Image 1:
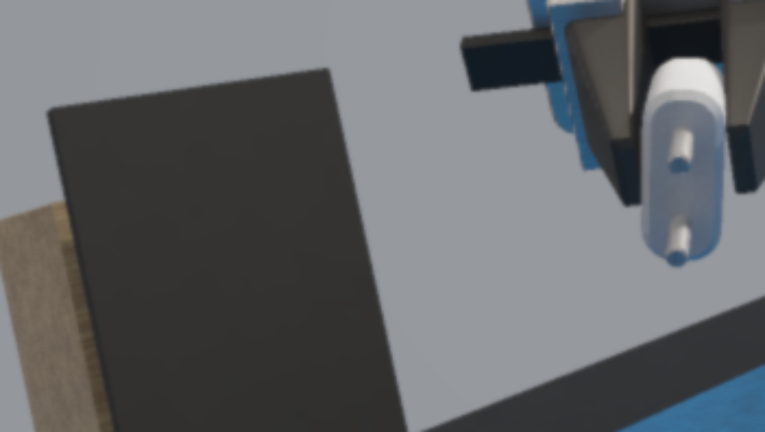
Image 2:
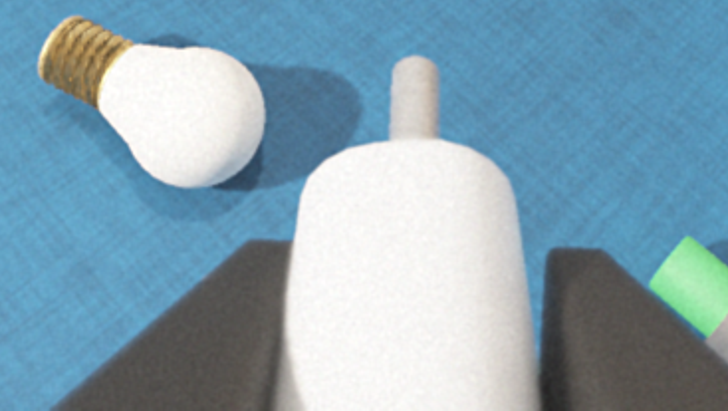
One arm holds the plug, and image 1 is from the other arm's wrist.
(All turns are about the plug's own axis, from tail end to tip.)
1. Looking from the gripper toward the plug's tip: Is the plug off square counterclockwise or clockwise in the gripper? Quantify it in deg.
counterclockwise, 8.8°
